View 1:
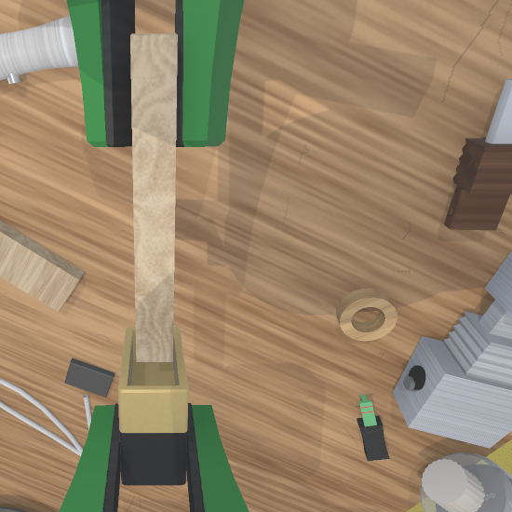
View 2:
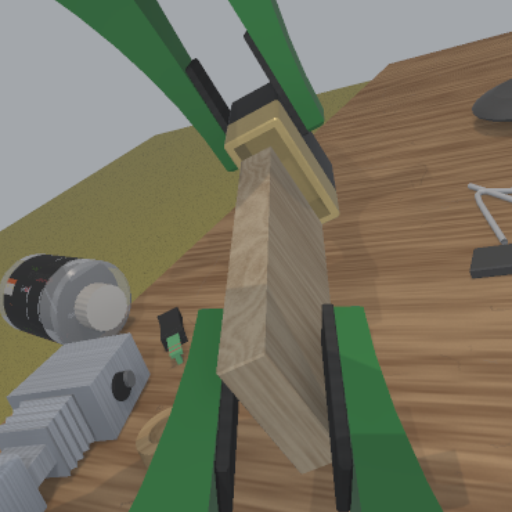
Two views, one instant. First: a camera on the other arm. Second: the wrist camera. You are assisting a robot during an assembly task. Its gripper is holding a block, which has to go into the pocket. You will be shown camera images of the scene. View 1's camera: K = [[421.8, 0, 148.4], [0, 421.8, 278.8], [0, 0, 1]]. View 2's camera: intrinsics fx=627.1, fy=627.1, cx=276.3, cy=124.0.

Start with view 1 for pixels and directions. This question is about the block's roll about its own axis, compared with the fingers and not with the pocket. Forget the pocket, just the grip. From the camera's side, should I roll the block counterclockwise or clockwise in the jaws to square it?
clockwise
